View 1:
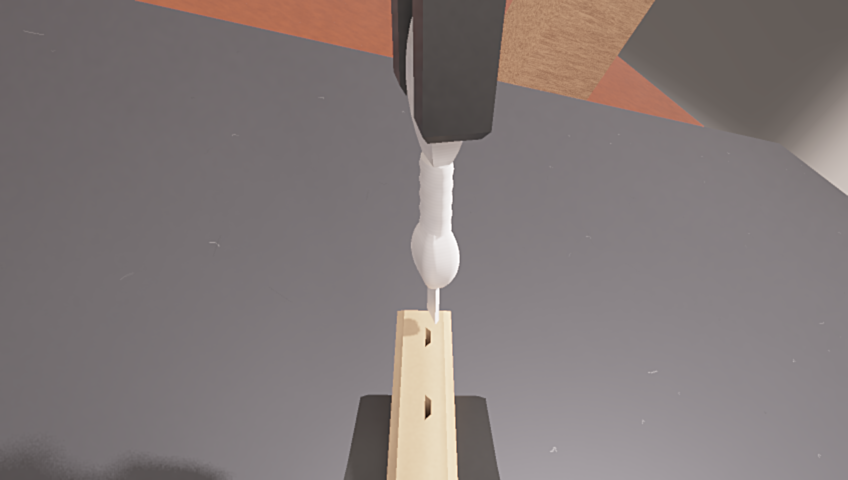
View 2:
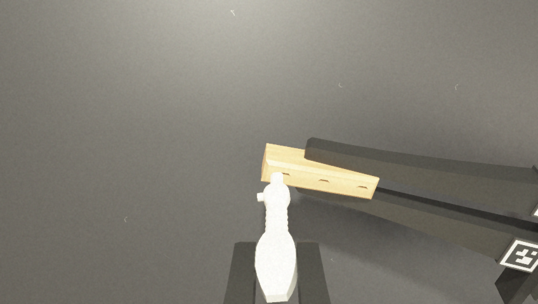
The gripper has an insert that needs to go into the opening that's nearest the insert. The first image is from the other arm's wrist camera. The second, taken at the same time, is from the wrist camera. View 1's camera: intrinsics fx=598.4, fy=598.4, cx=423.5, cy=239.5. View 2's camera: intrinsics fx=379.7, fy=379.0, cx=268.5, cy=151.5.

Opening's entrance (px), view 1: (428, 336)
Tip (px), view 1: (433, 316)
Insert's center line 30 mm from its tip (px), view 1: (435, 190)
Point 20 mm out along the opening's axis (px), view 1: (429, 258)
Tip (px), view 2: (276, 173)
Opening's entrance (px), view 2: (284, 174)
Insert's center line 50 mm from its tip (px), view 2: (276, 262)
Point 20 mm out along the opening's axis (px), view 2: (285, 202)
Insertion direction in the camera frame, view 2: [0.01, -0.50, 0.87]
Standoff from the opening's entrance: 2.1 mm
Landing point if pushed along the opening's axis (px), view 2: (276, 170)
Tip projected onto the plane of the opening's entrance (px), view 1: (433, 323)

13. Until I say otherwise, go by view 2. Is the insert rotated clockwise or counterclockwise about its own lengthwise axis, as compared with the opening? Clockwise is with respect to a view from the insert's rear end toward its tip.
Counterclockwise

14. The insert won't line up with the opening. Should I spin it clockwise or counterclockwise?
Spin it 19° clockwise.

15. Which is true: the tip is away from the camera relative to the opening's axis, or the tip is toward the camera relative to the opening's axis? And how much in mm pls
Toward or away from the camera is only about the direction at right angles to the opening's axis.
Toward, 1.9 mm

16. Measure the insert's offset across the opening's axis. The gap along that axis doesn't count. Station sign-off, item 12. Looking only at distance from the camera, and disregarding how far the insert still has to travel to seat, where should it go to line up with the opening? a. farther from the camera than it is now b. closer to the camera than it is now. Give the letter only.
a

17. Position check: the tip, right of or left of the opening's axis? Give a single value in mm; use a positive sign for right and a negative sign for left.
-3.5

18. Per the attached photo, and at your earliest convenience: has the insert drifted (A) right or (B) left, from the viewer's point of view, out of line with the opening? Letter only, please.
B
